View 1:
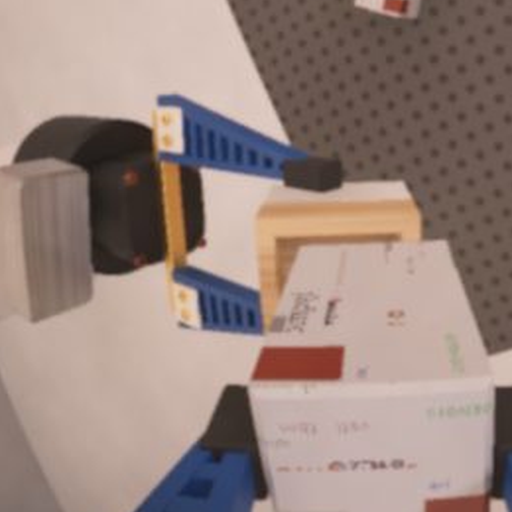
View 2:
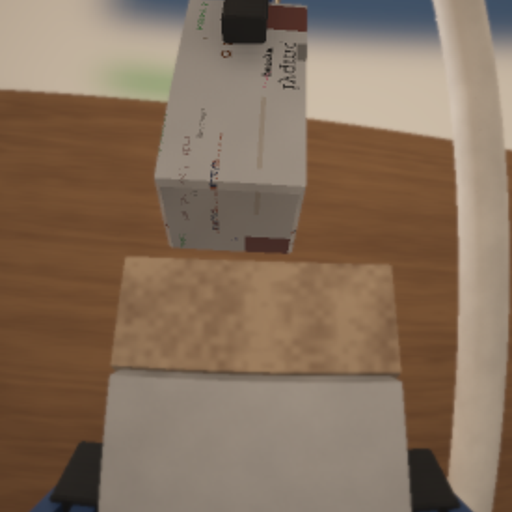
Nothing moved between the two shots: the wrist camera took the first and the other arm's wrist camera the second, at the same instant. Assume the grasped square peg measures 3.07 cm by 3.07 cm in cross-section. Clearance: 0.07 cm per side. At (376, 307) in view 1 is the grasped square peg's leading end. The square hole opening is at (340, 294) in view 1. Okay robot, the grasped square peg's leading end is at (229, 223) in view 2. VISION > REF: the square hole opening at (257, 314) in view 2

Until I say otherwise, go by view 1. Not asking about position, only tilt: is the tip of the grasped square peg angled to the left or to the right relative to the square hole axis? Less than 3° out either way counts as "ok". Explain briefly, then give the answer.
Tip at (376, 307)
50 mm back along its center line: (377, 446)
If it were straight, that would be at (401, 441)
The difference has a component of 23.8 px to the left
At about 6.93 px/mm, that's 23.8 / 6.93 = 3.4 mm
Its back end leans asin(3.4 / 50) = 4° that way, so its tip points to the right
Final answer: Right

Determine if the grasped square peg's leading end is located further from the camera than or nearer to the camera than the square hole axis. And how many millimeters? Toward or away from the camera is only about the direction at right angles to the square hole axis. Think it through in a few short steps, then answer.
View 1: tip at (376, 307), square hole at (340, 294)
View 2: tip at (229, 223), square hole at (257, 314)
Let g be the gap along the axis, d the offset away from view 1's camera, and s the offset to the right in view 1
s ≈ 8.4 mm
In view 1 it looks 3.0 mm out along the axis: 0.38 g + 0.92 d - 0.06 s = 3.0
In view 2 it looks 19.8 mm out along the axis: 0.92 g - 0.02 d - 0.39 s = 19.8
Solving: g = 24.9 mm, d = -6.5 mm
Final answer: 6.5 mm nearer

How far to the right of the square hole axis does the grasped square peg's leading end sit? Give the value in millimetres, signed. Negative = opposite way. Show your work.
Tip at (376, 307), square hole at (340, 294)
Gap along the axis ≈ 24.9 mm
Pushed straight in, it lands at (370, 269)
Its miss has a component of 32.1 px to the right
Scale that way ≈ 3.83 px/mm
Offset = 32.1 / 3.83 = 8.4 mm
Final answer: +8.4

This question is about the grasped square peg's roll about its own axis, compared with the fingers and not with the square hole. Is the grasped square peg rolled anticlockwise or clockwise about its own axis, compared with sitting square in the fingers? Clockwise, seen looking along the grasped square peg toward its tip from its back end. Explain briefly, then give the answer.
Across its tip, its midline runs from (313, 309) to (441, 304)
Square in the fingers, that would run from (312, 306) to (441, 307)
So it's rolled about 3° anticlockwise
Final answer: Anticlockwise

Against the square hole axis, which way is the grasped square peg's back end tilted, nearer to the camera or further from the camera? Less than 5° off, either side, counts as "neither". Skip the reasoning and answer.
neither

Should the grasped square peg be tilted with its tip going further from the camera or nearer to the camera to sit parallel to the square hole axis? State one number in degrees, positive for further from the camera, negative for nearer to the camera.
0
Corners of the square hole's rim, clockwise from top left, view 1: (275, 237), (400, 234), (402, 345), (284, 350)
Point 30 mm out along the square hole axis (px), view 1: (342, 346)
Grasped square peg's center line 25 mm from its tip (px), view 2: (237, 133)
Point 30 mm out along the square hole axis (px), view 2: (261, 184)
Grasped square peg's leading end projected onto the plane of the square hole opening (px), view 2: (223, 328)

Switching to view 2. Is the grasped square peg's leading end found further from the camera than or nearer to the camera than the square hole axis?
Further

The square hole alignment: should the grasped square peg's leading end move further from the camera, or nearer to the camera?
Nearer
